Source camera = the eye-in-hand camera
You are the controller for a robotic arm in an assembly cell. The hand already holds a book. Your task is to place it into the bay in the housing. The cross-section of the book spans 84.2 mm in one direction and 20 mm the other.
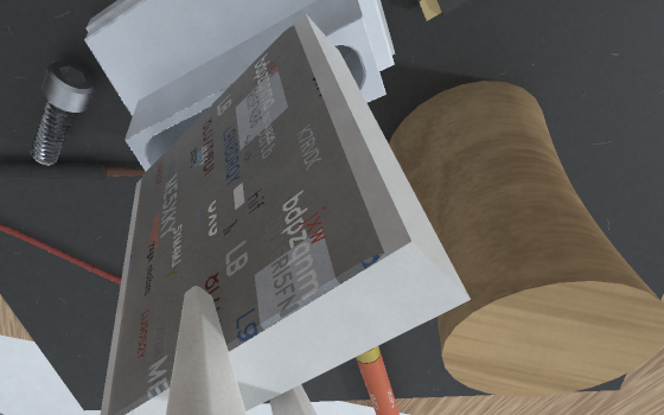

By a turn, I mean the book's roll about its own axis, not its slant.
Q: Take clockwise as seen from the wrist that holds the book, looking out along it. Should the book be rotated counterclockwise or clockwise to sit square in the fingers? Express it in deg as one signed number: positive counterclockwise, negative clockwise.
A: -3

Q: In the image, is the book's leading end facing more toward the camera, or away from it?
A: away
